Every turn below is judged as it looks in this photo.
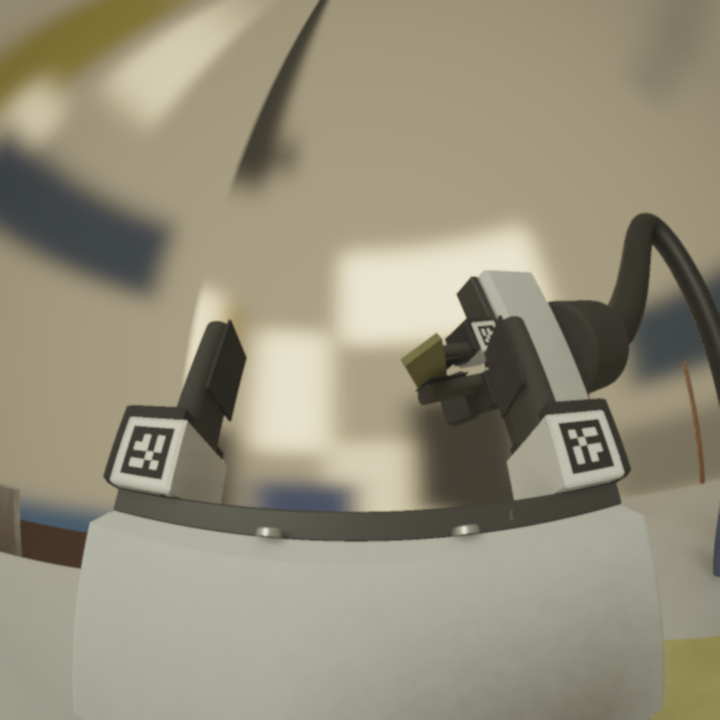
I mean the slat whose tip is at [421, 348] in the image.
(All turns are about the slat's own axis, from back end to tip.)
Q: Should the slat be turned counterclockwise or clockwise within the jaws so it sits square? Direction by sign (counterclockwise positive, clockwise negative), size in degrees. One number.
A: -19
